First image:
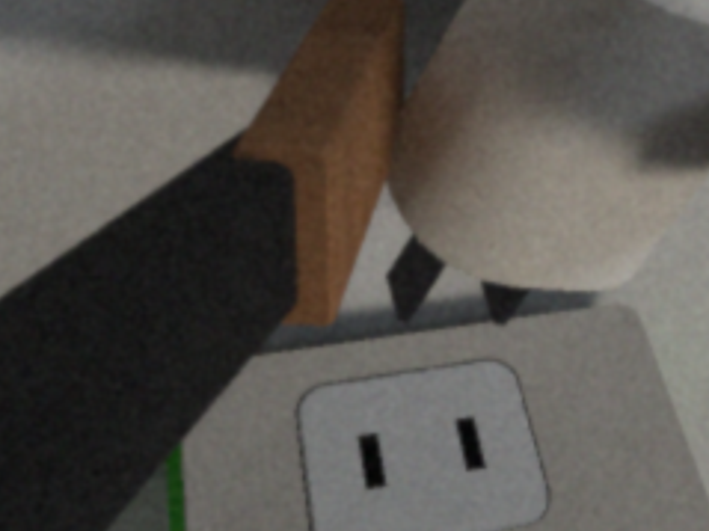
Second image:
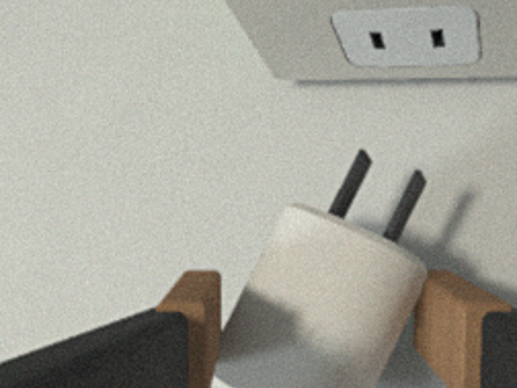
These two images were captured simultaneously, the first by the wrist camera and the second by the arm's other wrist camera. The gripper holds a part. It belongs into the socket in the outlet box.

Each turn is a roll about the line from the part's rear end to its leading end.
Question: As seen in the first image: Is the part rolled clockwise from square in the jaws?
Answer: no
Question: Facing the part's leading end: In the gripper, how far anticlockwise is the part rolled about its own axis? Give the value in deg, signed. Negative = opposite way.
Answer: -24
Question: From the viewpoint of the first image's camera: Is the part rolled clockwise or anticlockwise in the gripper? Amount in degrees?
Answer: anticlockwise, 24°
